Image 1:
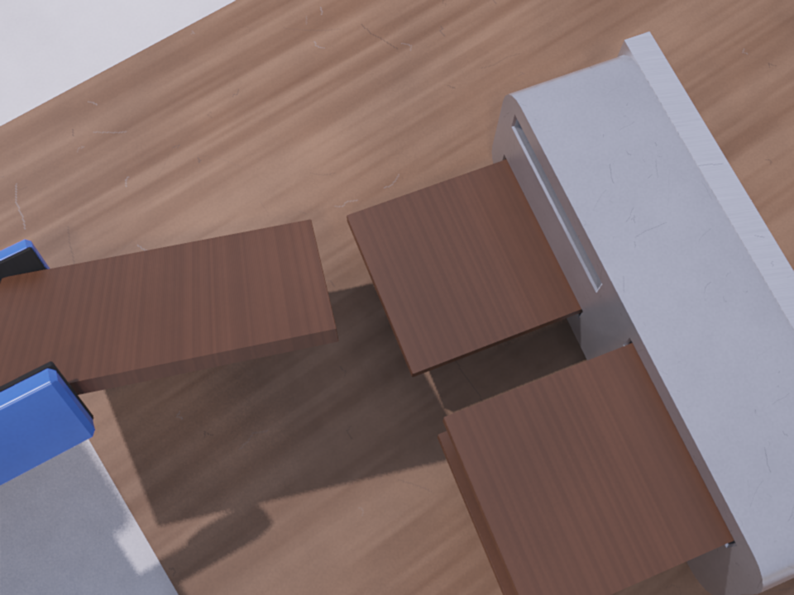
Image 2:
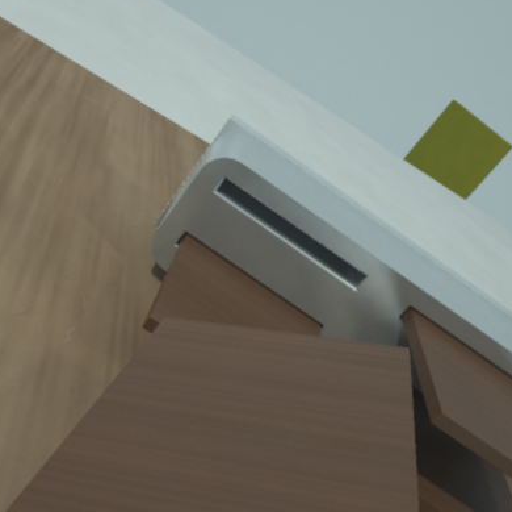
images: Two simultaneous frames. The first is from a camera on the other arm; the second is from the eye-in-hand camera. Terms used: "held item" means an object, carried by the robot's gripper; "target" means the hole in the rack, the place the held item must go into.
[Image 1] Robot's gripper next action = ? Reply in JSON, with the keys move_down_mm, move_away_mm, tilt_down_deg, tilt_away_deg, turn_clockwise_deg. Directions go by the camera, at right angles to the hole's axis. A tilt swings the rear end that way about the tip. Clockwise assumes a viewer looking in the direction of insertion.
{"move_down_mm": 2.9, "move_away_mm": 0.6, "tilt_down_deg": 9, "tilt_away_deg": -3, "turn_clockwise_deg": 34}
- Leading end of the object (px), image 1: [323, 274]
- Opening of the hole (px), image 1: [554, 201]
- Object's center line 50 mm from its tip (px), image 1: [156, 307]
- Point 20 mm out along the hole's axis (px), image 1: [496, 222]
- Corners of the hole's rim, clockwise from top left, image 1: [515, 117], [600, 282], [595, 290], [512, 127]
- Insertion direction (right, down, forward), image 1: [0.93, -0.34, 0.14]
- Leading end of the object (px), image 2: [282, 340]
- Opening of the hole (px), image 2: [291, 234]
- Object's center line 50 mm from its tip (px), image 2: [238, 460]
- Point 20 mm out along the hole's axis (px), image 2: [290, 257]
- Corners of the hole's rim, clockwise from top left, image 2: [225, 177], [367, 276], [356, 289], [215, 191]
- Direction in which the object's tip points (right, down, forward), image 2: [0.24, -0.22, 0.95]
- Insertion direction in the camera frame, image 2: [0.12, -0.32, 0.94]
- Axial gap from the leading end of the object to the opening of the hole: 76.1 mm
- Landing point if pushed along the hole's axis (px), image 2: [288, 227]
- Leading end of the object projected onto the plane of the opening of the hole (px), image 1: [552, 192]
